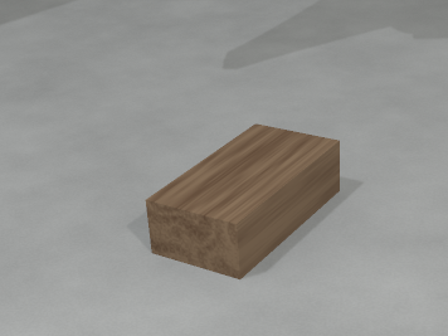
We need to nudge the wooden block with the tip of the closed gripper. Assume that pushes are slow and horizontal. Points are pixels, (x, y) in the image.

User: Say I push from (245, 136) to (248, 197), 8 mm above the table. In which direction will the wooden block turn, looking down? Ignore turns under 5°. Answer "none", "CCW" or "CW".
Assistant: CW
